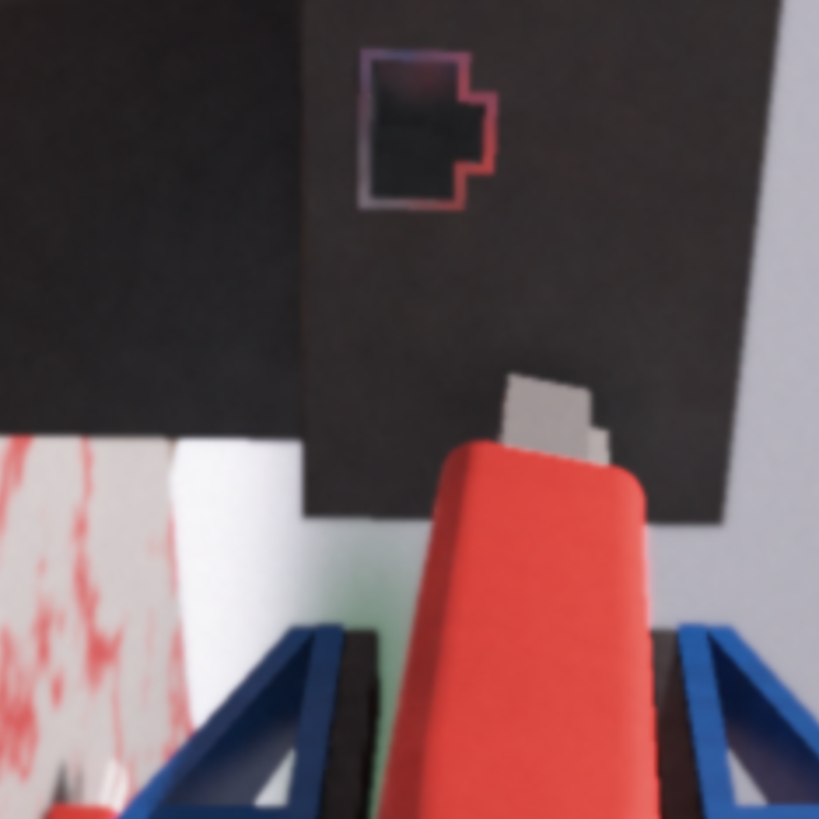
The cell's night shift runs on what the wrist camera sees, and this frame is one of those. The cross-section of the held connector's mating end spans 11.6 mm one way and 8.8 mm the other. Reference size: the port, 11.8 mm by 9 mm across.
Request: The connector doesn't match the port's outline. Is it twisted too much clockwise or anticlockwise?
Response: clockwise
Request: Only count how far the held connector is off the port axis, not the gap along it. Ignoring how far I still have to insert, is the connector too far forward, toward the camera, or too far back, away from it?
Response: It's too far back.
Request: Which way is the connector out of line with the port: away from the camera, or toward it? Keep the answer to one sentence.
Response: It is out of line away from the camera.
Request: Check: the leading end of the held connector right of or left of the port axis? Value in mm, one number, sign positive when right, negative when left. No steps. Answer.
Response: +9.3
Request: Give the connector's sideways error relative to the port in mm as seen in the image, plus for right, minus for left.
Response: +9.3 mm
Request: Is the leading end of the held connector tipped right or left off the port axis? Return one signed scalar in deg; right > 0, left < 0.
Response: +5
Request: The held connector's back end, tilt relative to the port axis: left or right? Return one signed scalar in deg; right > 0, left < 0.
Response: -5
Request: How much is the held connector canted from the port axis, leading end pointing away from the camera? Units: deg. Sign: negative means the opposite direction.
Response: +5
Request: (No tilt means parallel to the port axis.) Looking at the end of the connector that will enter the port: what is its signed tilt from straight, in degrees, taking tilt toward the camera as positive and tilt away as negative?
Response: -5°
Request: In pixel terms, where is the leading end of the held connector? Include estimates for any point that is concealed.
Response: x=536, y=443
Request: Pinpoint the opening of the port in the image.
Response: x=413, y=131
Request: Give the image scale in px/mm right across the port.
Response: 12.8
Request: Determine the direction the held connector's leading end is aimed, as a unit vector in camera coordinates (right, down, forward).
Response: [0.05, -0.29, 0.96]
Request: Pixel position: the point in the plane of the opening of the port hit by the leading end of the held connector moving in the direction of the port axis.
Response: x=534, y=420
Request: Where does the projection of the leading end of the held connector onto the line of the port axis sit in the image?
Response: x=412, y=148
